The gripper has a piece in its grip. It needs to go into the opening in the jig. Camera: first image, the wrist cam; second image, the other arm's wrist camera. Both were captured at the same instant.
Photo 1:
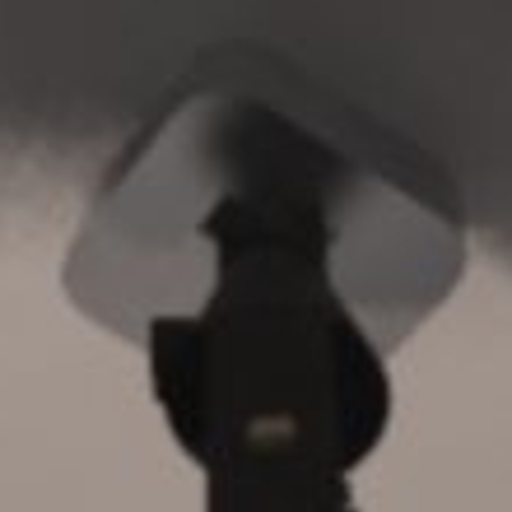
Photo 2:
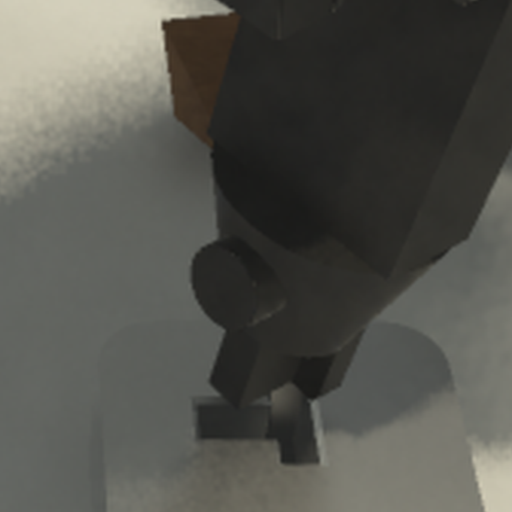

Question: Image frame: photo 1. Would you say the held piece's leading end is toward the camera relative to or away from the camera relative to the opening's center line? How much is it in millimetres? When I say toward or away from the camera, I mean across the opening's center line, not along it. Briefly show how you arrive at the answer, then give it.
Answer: Photo 1: leading end at (271, 244), opening at (258, 242)
Photo 2: leading end at (261, 377), opening at (256, 418)
Let g be the gap along the axis, d the offset away from photo 1's camera, and s the offset to the right in photo 1
s ≈ 1.5 mm
In photo 1 it looks 0.0 mm out along the axis: 0.54 g + 0.84 d - 0.01 s = 0.0
In photo 2 it looks 4.4 mm out along the axis: 0.69 g - 0.53 d + 0.49 s = 4.4
Solving: g = 3.6 mm, d = -2.3 mm
Answer: 2.3 mm toward
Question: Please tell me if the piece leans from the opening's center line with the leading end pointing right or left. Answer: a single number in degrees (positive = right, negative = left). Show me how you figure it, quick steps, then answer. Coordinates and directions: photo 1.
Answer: Leading end at (271, 244)
30 mm back along its center line: (278, 430)
If it were straight, that would be at (250, 414)
The difference has a component of 29.9 px right
At about 10.84 px/mm, that's 29.9 / 10.84 = 2.8 mm
Its back end leans asin(2.8 / 30) = 5° that way, so its leading end points left
Answer: -5
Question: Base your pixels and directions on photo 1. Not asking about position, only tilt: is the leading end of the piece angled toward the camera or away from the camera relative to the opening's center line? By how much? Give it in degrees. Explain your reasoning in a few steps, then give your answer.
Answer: If it were straight, the piece would be seen about 33° from end-on
It's seen about 36° from end-on
Its back end leans 36 - 33 = 3° away from the camera, so its leading end points toward the camera
Answer: 3° toward
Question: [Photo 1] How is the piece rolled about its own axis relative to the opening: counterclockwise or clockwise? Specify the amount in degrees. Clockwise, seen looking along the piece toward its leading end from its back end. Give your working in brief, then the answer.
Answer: Across its leading end, its midline runs from (221, 247) to (322, 242)
Matched to the opening, that would run from (229, 221) to (312, 267)
So it's rolled about 38° counterclockwise
Answer: 38° counterclockwise
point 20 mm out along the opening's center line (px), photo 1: (244, 346)
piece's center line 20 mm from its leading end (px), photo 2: (314, 236)
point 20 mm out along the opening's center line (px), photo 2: (287, 280)
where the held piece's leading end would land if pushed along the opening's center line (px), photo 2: (256, 400)
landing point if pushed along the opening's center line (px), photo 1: (273, 228)
